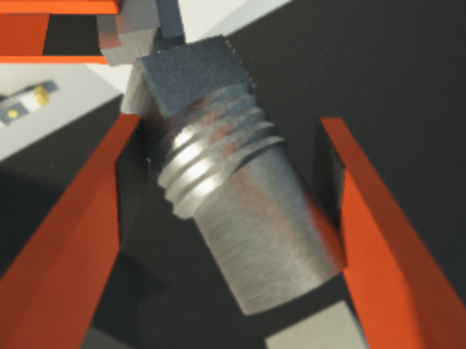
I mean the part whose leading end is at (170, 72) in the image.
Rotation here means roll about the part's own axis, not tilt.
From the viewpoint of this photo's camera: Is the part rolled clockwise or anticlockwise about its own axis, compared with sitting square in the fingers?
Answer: Clockwise
